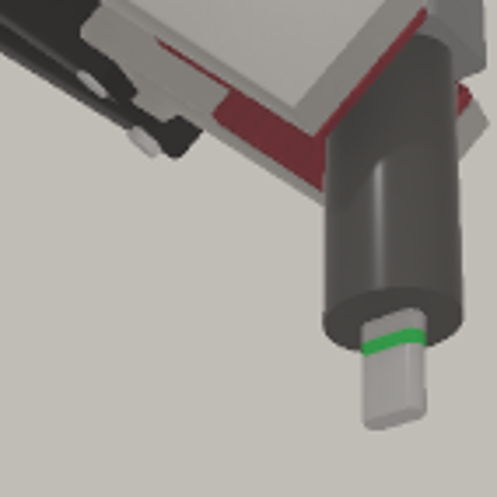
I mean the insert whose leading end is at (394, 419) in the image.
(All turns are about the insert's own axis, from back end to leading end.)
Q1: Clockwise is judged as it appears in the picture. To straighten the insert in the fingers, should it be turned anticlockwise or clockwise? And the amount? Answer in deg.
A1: 16° clockwise
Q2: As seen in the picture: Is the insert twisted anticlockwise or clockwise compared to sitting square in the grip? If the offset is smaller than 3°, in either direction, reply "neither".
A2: anticlockwise
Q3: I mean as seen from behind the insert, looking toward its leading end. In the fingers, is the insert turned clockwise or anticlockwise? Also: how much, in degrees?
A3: 16° clockwise
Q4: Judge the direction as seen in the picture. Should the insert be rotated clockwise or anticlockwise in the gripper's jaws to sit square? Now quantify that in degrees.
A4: 16° clockwise
